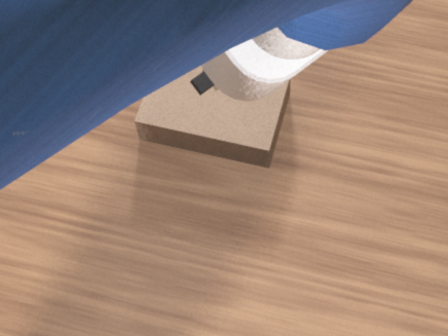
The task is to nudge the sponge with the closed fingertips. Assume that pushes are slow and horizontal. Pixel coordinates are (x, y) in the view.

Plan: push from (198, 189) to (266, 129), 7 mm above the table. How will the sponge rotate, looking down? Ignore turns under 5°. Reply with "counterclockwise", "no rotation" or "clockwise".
counterclockwise
